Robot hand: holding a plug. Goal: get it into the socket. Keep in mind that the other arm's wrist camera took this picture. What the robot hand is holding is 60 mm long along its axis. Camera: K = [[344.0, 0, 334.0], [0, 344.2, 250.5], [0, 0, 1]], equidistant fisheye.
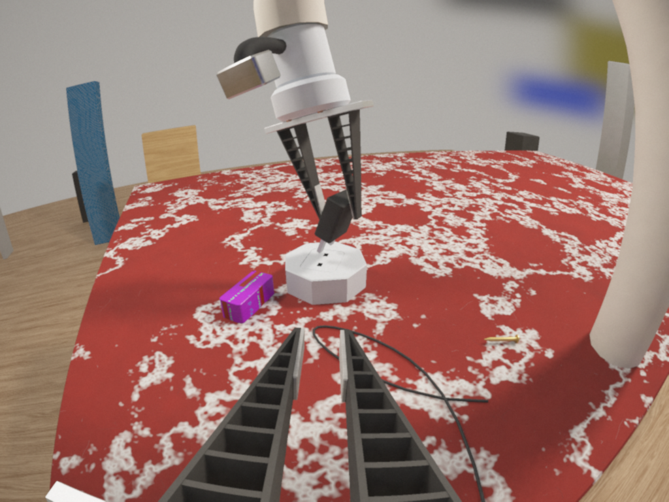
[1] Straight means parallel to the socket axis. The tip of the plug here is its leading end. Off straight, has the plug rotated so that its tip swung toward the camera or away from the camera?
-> Away from the camera

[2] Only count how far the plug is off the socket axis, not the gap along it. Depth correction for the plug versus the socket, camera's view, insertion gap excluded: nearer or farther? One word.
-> nearer

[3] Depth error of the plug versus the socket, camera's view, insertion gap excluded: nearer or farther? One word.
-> farther

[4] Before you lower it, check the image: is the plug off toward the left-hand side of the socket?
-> No

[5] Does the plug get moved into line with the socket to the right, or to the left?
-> left

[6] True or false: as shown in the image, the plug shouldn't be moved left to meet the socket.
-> False

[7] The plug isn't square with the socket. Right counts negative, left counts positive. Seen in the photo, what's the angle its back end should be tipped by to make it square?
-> 18°

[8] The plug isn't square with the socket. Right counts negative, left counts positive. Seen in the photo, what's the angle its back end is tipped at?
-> -18°

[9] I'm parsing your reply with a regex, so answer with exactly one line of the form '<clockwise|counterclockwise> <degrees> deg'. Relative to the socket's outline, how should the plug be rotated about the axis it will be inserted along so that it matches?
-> counterclockwise 15 deg

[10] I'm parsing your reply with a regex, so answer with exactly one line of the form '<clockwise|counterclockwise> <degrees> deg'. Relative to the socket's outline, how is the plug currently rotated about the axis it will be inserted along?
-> clockwise 15 deg

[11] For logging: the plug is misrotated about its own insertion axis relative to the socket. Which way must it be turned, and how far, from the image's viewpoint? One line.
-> counterclockwise 15 degrees
